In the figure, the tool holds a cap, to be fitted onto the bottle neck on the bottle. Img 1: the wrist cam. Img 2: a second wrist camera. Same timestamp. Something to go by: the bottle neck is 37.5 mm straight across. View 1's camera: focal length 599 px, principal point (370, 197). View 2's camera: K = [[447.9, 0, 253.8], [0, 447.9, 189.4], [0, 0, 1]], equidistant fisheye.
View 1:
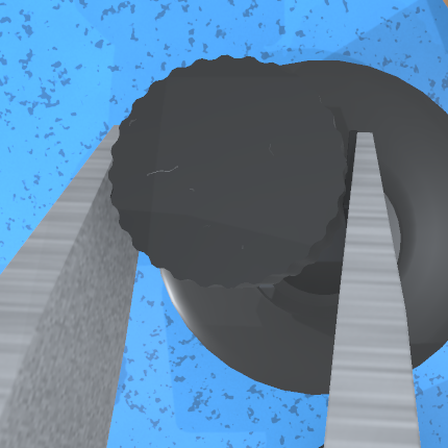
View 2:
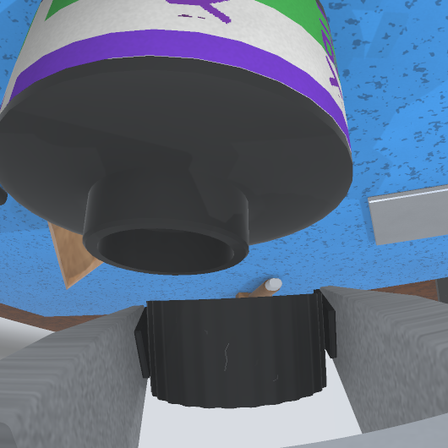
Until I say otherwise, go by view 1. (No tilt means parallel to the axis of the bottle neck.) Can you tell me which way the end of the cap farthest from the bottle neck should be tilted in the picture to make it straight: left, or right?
Right
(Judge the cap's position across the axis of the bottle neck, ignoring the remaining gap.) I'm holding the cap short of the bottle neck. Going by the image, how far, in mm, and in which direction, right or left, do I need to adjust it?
14.7 mm, right
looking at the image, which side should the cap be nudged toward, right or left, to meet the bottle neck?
right
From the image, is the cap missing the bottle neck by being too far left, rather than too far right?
Yes
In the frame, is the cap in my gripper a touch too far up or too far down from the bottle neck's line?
up
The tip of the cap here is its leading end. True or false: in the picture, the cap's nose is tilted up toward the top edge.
False
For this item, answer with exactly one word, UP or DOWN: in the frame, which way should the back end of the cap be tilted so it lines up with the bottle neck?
DOWN
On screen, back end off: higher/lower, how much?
Higher, 13°
